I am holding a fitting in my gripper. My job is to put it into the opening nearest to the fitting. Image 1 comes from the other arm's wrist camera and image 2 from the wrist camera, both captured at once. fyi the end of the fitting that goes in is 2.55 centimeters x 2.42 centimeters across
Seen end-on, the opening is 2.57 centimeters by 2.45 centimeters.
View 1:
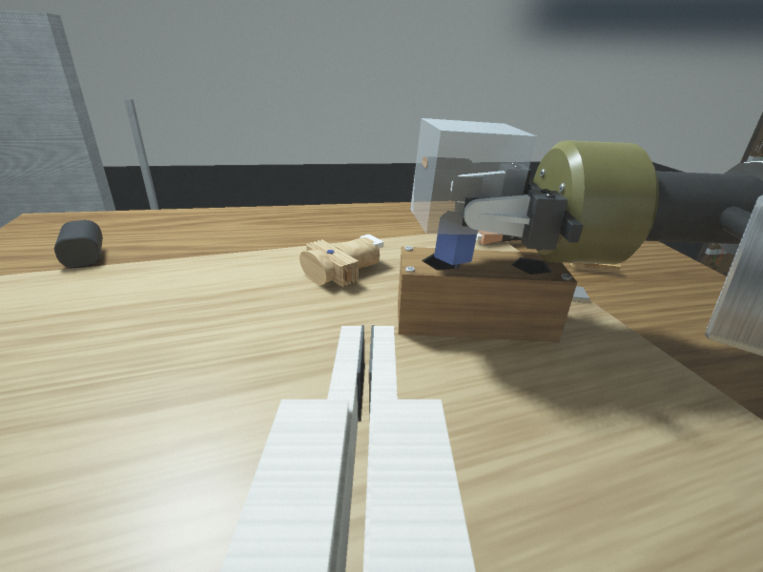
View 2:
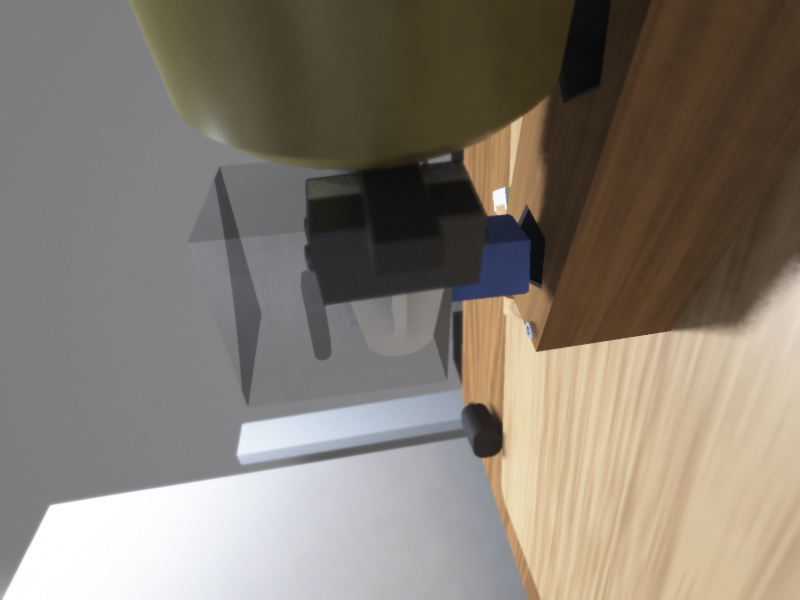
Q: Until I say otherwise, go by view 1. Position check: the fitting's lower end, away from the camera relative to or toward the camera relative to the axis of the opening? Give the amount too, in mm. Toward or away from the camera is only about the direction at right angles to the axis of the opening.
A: Toward, 7.5 mm
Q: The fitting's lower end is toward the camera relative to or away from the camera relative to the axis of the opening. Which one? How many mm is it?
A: Toward, 7.5 mm
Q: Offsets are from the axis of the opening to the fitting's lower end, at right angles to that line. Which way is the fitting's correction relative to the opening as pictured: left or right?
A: Left
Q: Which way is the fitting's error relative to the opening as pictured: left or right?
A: Right
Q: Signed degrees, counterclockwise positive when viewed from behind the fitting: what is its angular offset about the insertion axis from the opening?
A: +11
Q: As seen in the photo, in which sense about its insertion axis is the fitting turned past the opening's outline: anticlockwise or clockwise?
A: anticlockwise
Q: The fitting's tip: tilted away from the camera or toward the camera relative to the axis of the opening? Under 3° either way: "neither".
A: neither
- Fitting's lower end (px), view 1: [452, 257]
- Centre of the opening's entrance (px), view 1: [441, 261]
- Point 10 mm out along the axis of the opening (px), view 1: [443, 248]
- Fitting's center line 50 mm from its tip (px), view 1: [465, 184]
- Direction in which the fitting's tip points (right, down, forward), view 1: [-0.08, 0.87, 0.48]
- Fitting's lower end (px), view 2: [516, 257]
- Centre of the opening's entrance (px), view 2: [529, 248]
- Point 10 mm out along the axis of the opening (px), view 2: [499, 253]
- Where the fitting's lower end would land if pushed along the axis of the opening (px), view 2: [541, 254]
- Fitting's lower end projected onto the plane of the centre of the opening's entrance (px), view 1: [451, 267]
